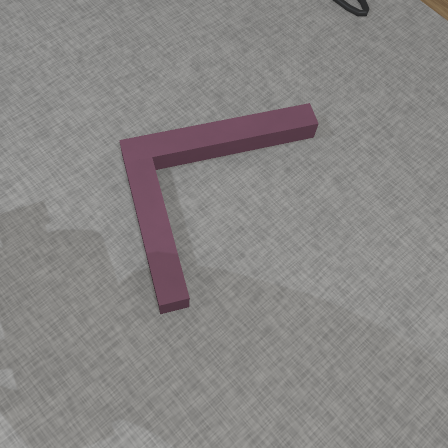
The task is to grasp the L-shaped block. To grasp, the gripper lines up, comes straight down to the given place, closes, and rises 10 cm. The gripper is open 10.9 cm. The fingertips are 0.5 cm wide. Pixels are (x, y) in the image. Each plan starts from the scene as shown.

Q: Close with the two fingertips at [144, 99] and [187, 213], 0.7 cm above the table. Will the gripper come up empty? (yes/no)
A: no

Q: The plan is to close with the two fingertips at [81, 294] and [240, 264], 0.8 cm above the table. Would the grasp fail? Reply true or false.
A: false

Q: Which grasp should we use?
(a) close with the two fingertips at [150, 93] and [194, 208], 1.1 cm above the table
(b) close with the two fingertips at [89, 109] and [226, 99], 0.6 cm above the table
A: (a)

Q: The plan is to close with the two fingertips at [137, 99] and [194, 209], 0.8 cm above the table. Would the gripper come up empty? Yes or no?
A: No

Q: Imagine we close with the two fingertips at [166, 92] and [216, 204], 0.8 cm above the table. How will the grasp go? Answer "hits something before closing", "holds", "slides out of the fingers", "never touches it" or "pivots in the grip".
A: holds

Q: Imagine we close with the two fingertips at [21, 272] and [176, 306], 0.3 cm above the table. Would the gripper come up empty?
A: Yes

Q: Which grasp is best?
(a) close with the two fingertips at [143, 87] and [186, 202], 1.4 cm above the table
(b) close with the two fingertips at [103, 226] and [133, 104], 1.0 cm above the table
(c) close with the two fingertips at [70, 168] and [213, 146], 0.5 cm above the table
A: (a)
